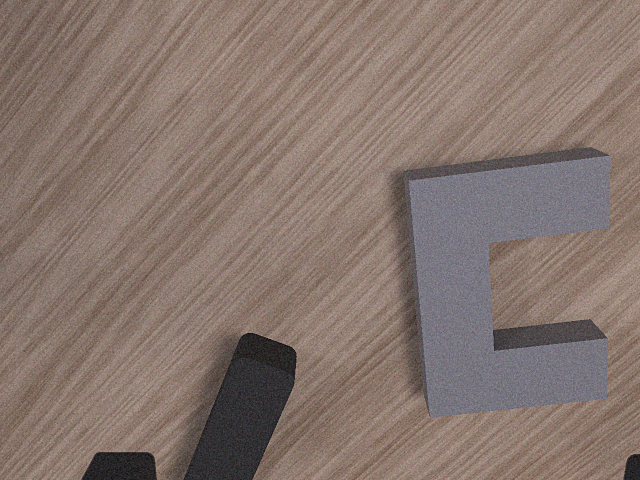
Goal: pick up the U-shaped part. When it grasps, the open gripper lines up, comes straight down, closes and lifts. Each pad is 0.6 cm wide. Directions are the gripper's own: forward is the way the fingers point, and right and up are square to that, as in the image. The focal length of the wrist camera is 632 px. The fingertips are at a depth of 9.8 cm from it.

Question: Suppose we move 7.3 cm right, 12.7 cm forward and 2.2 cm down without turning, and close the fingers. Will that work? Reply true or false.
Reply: false

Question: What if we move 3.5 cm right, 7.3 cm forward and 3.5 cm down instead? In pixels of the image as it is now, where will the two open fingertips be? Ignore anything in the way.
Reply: [355, 407] and [611, 408]

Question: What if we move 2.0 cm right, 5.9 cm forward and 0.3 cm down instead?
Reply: [300, 324] and [595, 325]

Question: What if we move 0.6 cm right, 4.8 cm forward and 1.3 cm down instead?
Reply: [237, 384] and [546, 385]

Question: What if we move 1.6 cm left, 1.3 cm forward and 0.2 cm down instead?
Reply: [83, 432] and [493, 434]
